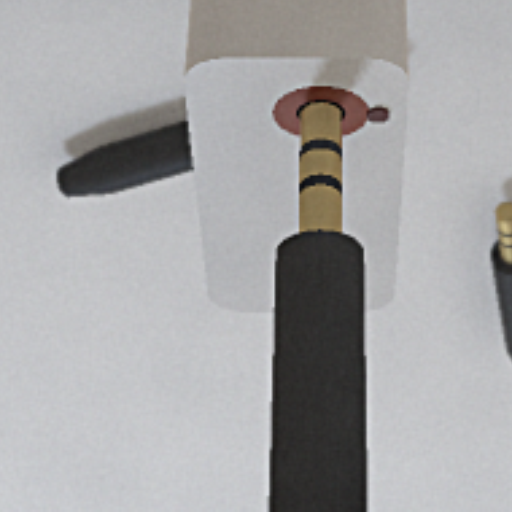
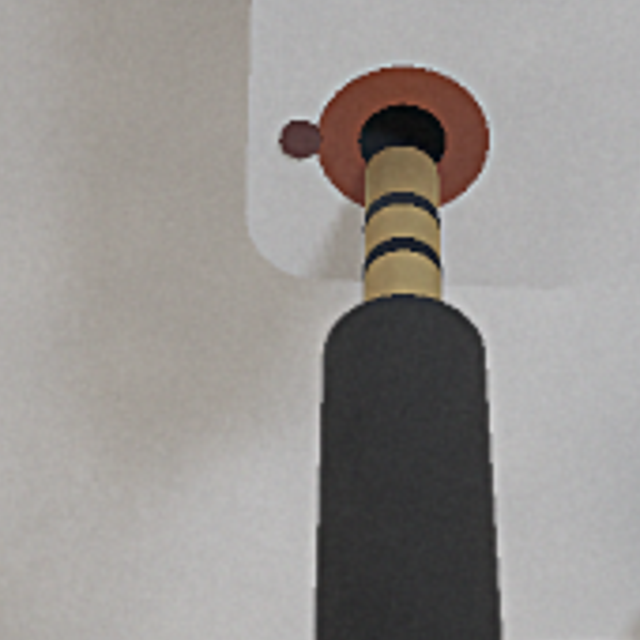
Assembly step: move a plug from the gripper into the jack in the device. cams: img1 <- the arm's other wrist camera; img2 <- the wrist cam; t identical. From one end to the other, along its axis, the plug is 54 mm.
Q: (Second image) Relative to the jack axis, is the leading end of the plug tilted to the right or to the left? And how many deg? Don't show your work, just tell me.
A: 0°
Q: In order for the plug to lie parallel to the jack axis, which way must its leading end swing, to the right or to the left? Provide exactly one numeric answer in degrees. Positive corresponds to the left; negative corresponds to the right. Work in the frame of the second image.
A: 0
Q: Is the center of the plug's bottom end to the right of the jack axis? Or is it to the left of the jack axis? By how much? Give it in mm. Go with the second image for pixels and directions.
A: Left, 0.1 mm
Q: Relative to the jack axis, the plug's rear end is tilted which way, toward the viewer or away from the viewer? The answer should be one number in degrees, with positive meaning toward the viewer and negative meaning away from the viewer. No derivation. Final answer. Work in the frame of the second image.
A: -3
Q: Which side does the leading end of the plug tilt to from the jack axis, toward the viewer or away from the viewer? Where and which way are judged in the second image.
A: Toward
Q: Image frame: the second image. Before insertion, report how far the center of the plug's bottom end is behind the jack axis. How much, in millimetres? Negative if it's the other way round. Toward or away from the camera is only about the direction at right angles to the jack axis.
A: 1.3
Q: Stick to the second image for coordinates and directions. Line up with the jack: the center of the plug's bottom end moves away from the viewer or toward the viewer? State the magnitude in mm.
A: Toward, 1.3 mm
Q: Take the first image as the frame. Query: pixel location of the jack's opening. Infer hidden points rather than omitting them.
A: [321, 113]
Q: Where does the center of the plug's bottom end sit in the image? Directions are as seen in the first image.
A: [321, 110]
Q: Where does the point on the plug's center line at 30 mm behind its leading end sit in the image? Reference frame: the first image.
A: [318, 446]
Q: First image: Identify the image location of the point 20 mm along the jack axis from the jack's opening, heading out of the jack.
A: [319, 329]
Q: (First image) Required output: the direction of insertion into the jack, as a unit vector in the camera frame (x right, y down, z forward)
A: [-0.02, -0.75, 0.66]
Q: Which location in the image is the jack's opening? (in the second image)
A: [402, 141]
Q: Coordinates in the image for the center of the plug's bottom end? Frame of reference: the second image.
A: [401, 169]
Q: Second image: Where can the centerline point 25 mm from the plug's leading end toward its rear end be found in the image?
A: [406, 539]
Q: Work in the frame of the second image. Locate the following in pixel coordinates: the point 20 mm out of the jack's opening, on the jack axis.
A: [409, 398]
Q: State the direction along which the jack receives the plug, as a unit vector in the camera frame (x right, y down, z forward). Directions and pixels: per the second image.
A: [0.00, -0.51, 0.86]
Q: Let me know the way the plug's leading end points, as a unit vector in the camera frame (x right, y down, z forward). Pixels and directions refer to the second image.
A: [0.01, -0.56, 0.83]
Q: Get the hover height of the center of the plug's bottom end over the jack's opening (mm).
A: 0.5 mm
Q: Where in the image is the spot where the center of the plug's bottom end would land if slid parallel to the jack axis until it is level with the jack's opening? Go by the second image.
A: [401, 163]
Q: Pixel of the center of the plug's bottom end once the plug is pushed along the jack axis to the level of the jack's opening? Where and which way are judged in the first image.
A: [321, 105]
